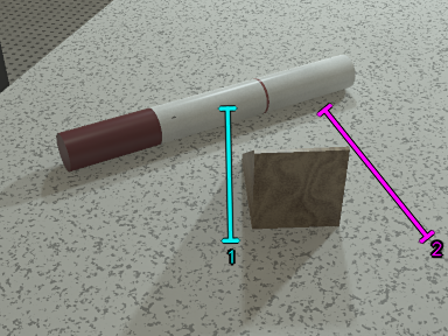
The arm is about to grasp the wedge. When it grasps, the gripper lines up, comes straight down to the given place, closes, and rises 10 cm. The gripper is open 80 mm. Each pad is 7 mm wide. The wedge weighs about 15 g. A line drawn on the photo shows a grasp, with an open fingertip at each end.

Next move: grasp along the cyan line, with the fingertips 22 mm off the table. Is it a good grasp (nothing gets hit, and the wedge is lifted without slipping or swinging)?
No
